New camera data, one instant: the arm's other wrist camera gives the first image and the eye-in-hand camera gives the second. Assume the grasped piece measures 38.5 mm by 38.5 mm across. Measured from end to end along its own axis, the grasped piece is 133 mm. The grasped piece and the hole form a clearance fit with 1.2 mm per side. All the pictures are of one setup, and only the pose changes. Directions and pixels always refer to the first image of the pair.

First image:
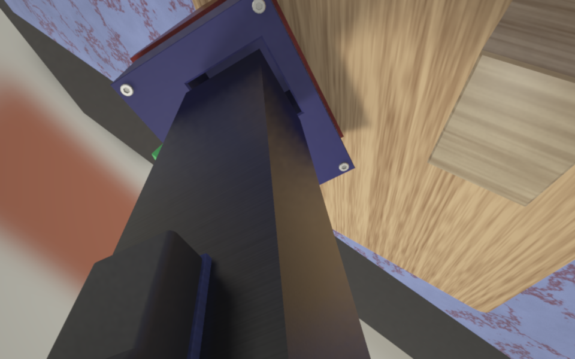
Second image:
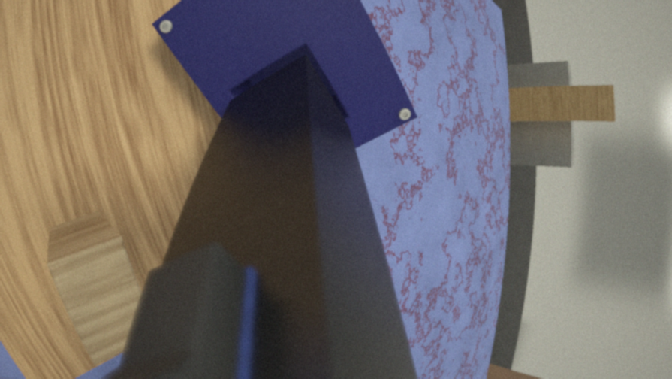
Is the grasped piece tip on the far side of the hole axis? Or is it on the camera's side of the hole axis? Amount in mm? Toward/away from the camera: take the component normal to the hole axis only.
far side, 0.1 mm
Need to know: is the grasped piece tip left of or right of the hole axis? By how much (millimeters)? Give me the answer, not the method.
left, 0.6 mm
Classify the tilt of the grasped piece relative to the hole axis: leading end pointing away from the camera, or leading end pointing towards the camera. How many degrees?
0°
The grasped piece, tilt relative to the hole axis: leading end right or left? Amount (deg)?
0°
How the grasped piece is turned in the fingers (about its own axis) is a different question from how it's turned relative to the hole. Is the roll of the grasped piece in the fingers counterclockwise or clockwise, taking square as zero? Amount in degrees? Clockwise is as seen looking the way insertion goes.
counterclockwise, 3°

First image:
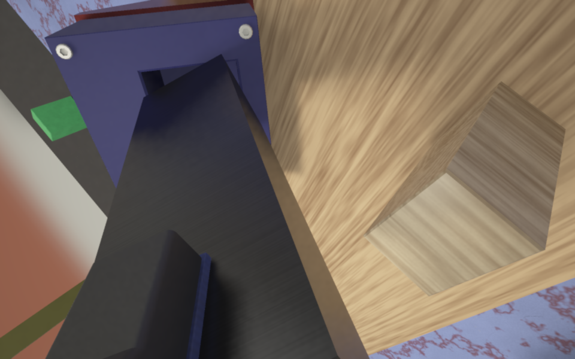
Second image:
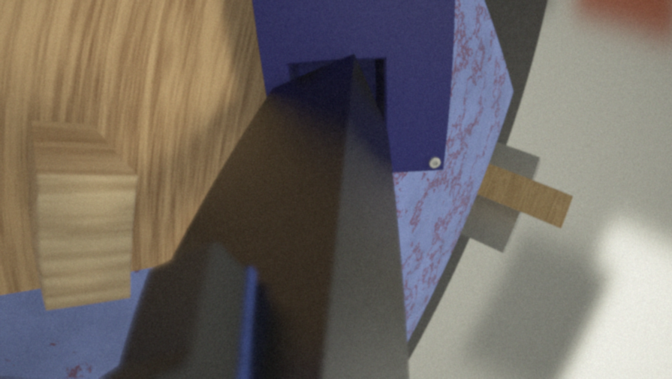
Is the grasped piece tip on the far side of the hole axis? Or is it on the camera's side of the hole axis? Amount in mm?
camera's side, 1.1 mm
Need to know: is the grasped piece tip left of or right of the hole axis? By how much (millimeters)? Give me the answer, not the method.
right, 3.2 mm
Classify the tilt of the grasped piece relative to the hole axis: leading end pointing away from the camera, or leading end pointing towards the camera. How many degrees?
away, 2°
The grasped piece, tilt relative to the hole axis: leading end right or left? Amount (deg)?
left, 4°
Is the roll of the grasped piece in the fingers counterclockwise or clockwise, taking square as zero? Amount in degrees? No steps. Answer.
clockwise, 1°
